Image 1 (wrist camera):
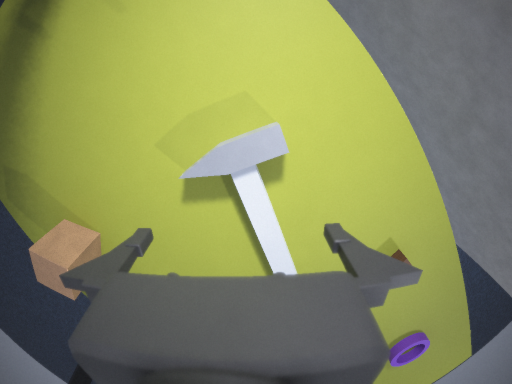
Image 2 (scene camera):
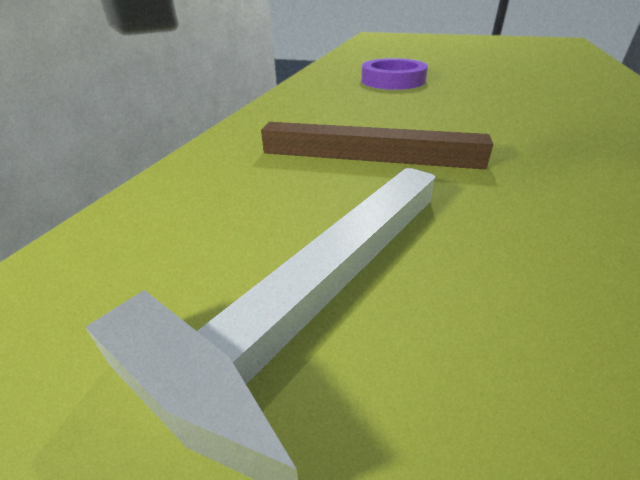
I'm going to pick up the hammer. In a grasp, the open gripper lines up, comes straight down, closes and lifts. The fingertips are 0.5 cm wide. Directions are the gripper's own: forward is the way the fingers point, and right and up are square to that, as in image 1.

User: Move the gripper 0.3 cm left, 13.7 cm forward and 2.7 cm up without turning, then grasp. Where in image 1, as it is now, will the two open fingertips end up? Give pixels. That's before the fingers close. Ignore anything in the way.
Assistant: (194, 141) and (285, 138)

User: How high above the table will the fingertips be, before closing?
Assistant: 1.2 cm

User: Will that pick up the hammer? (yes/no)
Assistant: no
